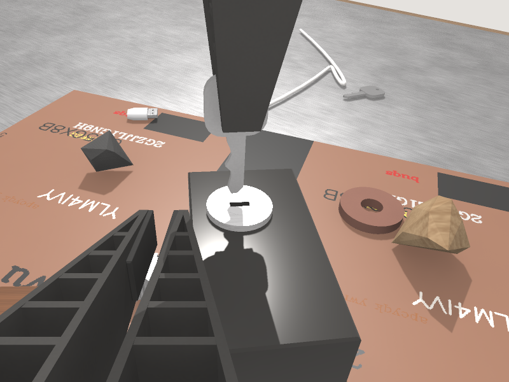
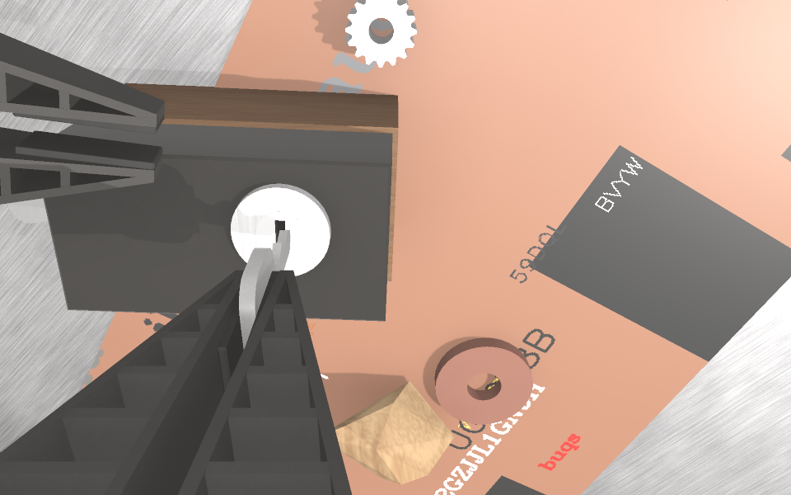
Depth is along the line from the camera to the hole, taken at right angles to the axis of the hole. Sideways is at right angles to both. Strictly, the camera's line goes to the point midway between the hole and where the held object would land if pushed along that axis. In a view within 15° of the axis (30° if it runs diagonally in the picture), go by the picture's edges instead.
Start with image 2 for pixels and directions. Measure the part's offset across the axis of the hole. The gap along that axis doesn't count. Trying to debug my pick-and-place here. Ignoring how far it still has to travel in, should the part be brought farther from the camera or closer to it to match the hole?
Farther
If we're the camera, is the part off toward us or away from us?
toward us
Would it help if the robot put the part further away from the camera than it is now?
Yes
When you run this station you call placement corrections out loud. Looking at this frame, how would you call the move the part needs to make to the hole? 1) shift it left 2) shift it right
1
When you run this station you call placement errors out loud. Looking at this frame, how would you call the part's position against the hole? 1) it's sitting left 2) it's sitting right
2
